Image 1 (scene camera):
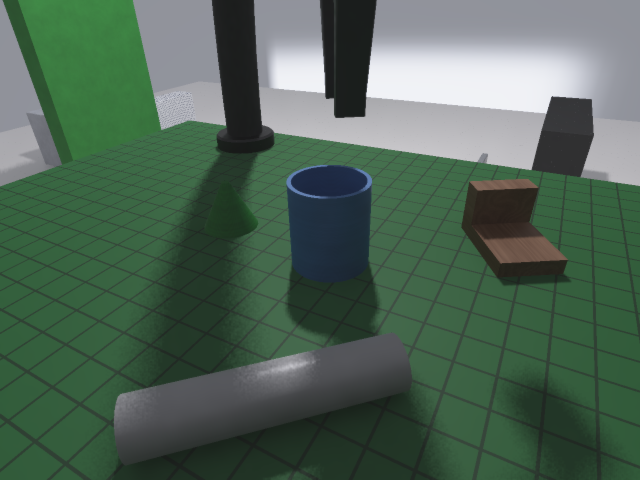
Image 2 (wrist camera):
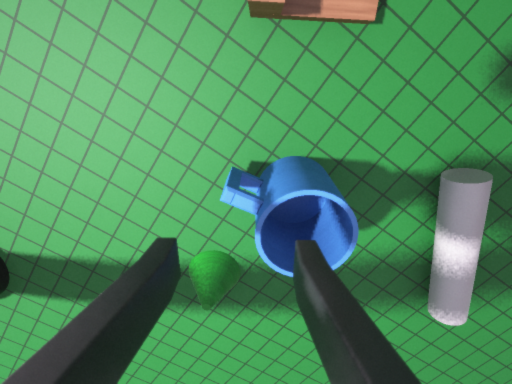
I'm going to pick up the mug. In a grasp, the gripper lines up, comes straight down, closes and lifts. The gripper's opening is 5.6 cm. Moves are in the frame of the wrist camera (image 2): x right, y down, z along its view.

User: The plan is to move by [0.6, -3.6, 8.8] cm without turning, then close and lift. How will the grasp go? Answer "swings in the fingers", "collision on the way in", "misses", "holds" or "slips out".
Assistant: holds
